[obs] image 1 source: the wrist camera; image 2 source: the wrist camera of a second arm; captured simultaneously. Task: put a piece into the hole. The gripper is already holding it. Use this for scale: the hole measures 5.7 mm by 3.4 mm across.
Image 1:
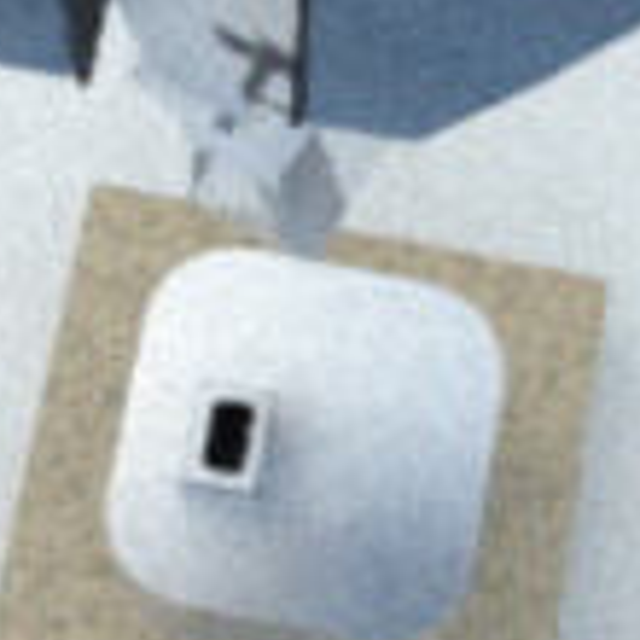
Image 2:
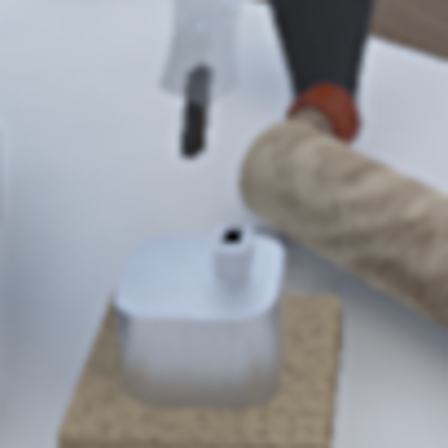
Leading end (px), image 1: (315, 226)
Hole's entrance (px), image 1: (228, 436)
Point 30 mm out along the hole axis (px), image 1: (228, 339)
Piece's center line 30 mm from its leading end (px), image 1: (251, 66)
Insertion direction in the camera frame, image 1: [0.00, 0.35, 0.94]
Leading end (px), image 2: (192, 153)
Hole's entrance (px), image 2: (232, 236)
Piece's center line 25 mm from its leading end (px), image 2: (205, 13)
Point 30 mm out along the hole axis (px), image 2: (221, 83)
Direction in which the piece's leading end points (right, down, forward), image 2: [-0.09, 0.91, 0.41]
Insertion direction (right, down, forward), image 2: [0.07, 0.92, 0.39]
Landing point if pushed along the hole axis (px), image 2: (201, 268)
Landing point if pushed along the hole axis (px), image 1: (306, 308)
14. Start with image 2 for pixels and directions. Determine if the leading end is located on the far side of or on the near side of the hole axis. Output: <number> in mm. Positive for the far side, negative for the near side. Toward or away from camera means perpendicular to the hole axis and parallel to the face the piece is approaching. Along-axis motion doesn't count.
-10.2
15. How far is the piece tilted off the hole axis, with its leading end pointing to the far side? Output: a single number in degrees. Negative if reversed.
2
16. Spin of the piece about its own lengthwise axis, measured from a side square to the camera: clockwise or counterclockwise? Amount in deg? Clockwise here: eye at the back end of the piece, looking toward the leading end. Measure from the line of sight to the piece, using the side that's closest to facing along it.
Hard to tell from this view: probably between 72° clockwise and 3° clockwise. A closer look or another angle would help.
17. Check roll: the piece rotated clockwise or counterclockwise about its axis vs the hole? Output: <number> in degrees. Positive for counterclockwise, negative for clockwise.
-22
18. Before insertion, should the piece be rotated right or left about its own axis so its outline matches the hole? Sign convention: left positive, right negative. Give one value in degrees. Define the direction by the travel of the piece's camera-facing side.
-22
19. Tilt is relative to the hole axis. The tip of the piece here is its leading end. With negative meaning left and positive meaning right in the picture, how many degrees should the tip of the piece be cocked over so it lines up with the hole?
9°
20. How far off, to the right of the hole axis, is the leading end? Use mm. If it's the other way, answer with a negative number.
-6.0
